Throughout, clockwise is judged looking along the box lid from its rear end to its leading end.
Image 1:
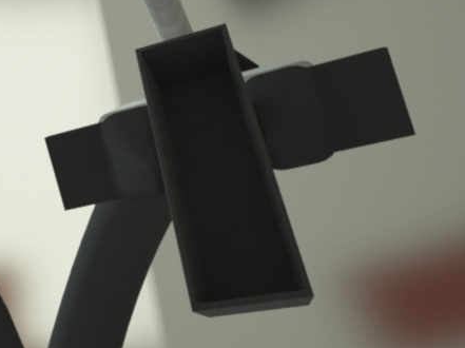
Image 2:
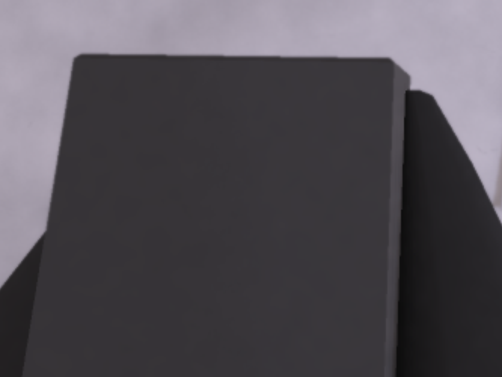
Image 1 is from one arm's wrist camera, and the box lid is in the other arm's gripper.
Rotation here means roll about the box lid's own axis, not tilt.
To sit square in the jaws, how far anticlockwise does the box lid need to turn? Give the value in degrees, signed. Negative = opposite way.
-1
